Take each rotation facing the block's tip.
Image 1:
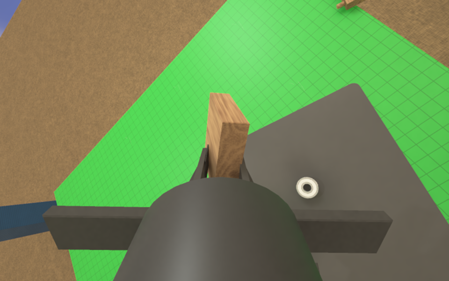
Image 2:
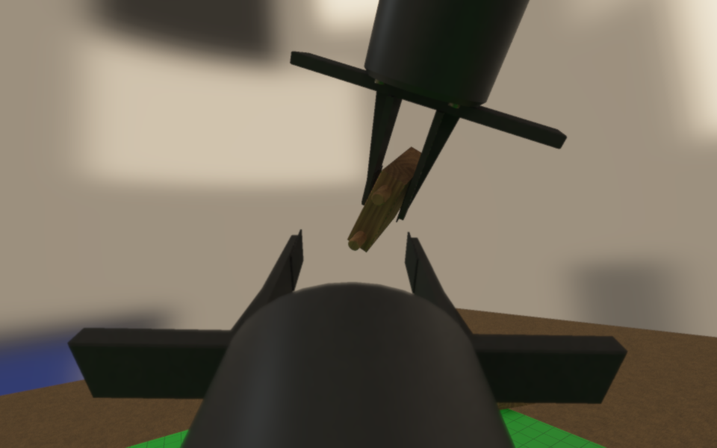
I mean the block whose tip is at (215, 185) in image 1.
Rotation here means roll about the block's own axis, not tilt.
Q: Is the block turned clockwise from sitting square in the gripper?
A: yes

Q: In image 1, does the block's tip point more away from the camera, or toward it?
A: away

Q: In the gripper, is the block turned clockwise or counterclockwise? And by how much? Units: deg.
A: clockwise, 11°
